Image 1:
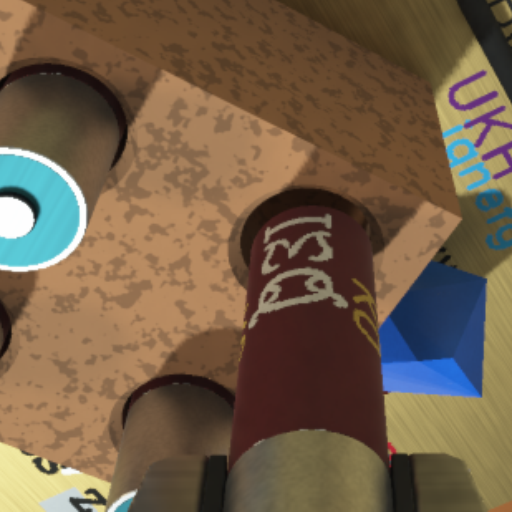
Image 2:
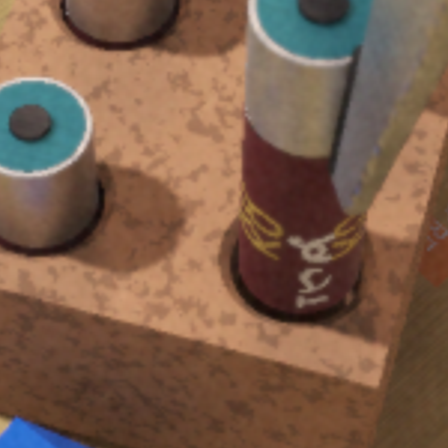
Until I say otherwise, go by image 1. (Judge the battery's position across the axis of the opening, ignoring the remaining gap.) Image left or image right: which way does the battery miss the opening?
Image right
